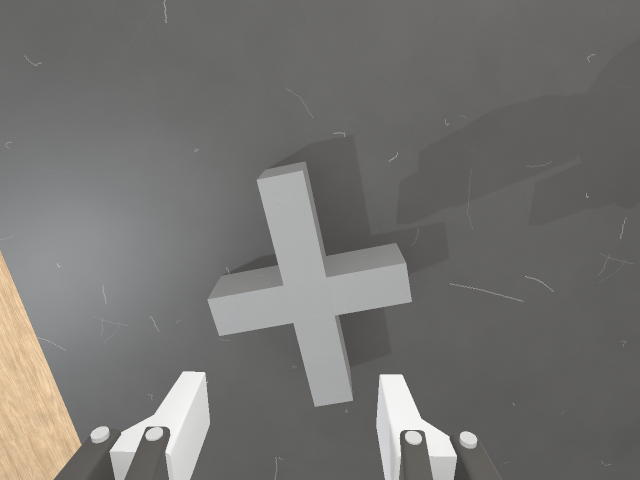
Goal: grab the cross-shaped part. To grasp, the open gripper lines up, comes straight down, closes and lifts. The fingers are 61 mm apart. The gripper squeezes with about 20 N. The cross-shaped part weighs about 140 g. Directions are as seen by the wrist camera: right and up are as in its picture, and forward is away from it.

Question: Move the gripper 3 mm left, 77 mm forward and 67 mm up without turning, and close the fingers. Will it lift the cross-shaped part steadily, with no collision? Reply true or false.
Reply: true

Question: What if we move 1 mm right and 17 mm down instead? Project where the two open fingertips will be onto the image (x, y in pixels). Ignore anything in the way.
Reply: (209, 445) and (379, 448)

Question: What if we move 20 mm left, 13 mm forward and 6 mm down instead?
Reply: (165, 400) and (321, 402)

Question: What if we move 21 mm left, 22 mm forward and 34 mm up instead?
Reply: (170, 296) and (318, 298)

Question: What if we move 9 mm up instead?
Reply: (207, 374) and (377, 377)
